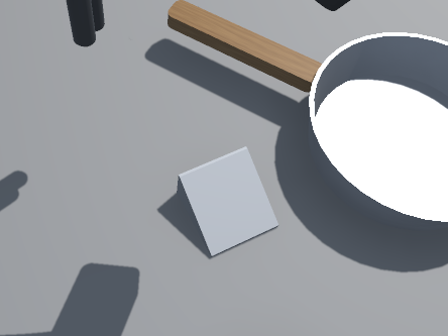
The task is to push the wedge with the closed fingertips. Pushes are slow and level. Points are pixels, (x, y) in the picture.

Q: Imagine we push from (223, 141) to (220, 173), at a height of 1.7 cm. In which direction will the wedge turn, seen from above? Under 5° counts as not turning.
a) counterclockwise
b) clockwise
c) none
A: c
